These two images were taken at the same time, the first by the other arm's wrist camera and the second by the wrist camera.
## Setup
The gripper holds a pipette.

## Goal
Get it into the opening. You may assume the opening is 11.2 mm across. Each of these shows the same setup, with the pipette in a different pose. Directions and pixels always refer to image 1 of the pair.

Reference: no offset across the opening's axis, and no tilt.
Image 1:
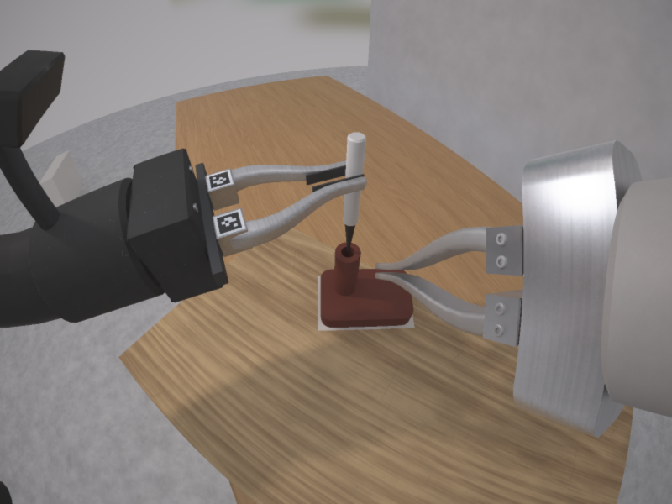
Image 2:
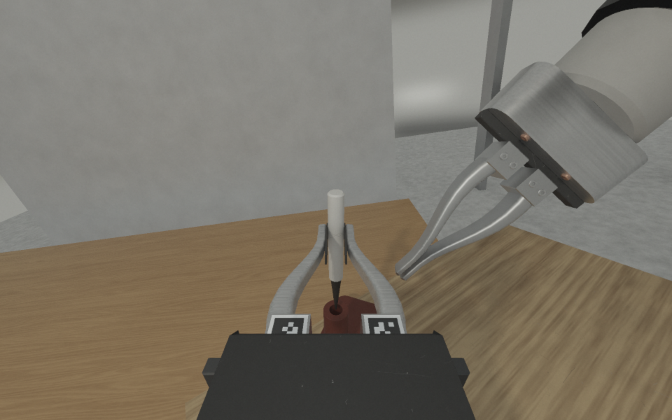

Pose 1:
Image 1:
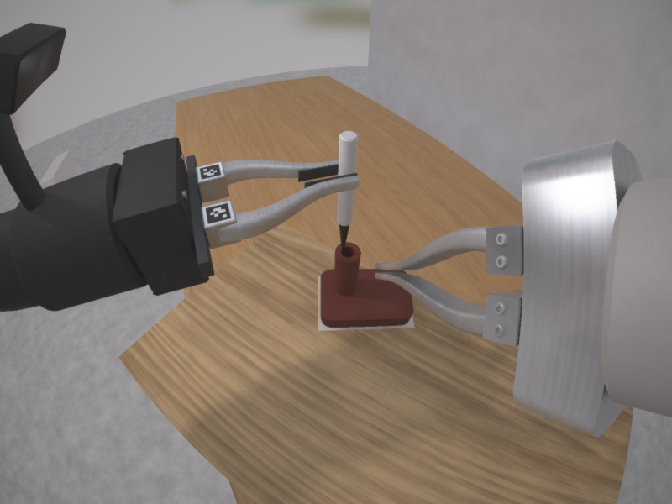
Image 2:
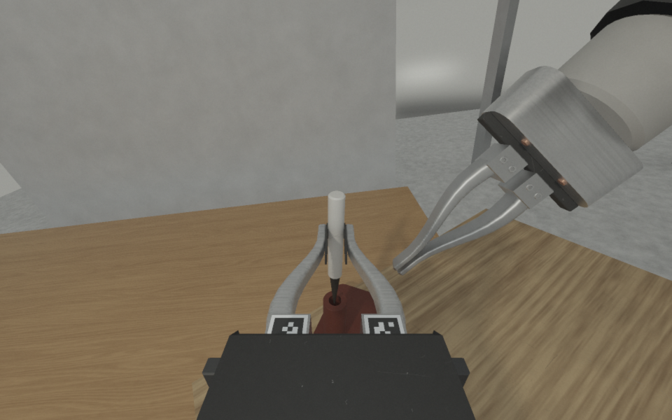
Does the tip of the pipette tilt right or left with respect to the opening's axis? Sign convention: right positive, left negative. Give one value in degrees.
0
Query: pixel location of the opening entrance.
(348, 251)
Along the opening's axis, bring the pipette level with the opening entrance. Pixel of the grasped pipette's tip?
(342, 252)

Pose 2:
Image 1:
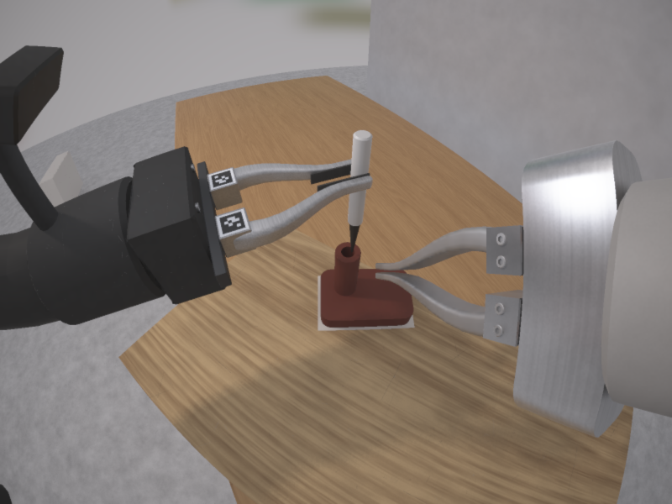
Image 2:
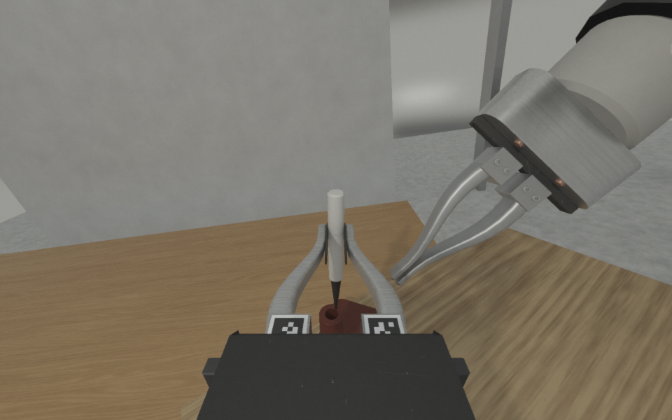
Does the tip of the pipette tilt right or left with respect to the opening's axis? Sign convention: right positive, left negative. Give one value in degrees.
0
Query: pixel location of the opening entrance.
(348, 251)
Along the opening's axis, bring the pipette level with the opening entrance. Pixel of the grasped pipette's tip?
(351, 254)

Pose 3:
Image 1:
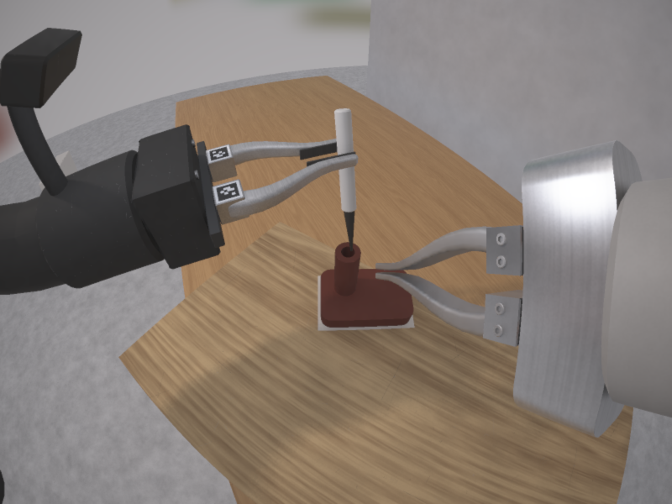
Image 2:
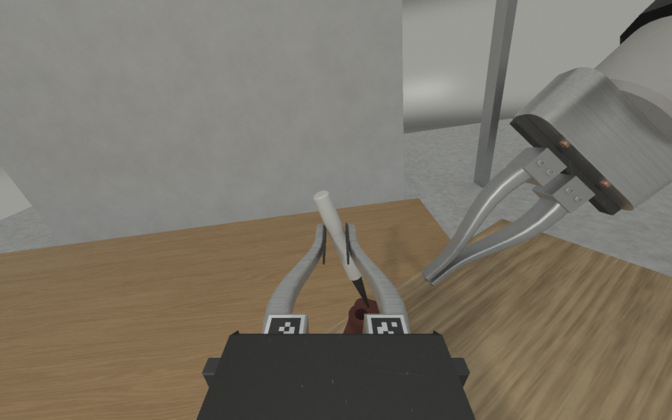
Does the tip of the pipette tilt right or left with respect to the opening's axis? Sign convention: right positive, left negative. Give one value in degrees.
7
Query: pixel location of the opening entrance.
(348, 251)
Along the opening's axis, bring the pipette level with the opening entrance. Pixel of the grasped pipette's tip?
(350, 257)

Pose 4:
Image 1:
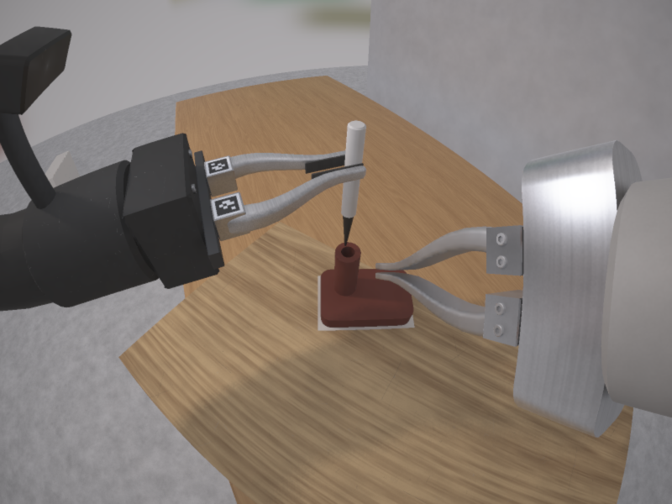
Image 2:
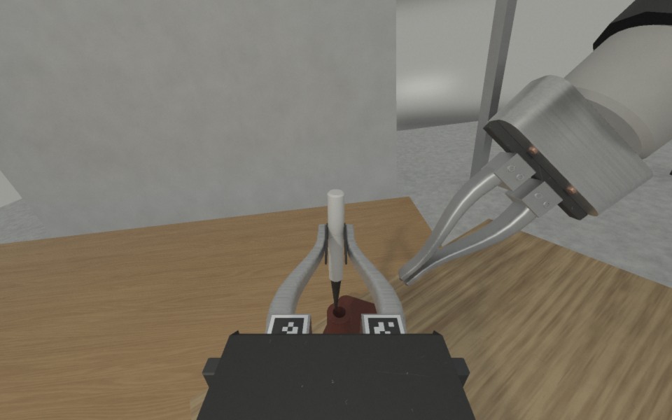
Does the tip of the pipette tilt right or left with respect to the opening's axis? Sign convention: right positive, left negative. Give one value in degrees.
-1
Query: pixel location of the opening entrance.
(348, 251)
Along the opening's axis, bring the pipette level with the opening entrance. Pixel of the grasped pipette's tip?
(345, 249)

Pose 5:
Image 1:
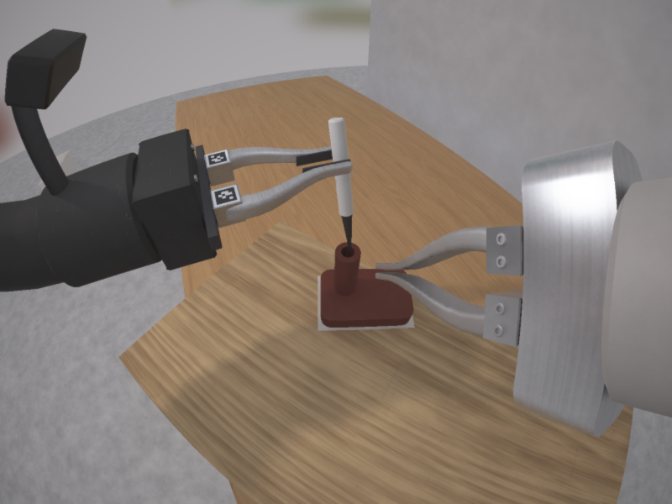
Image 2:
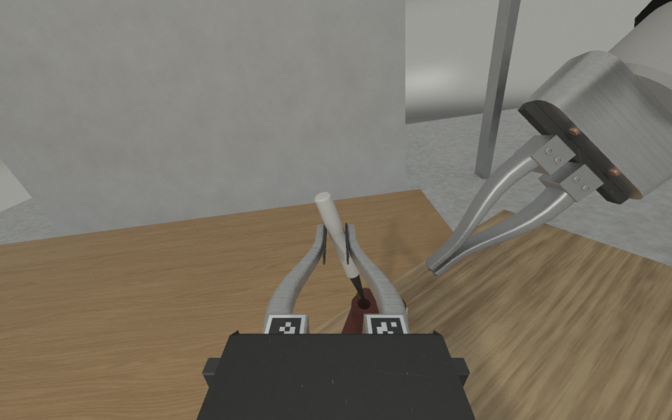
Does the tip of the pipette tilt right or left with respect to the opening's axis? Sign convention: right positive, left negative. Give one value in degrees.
9
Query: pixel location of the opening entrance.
(348, 251)
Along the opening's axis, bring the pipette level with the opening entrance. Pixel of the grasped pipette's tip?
(350, 251)
